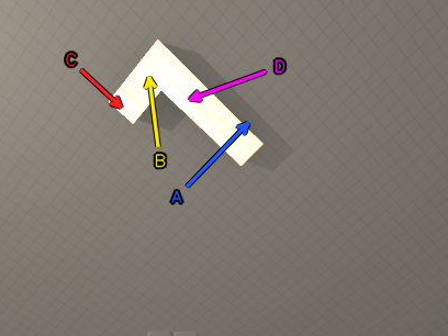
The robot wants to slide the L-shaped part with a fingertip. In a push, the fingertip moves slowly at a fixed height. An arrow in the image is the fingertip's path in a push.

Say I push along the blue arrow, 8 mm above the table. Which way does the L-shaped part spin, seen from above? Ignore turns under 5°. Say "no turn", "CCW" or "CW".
CCW
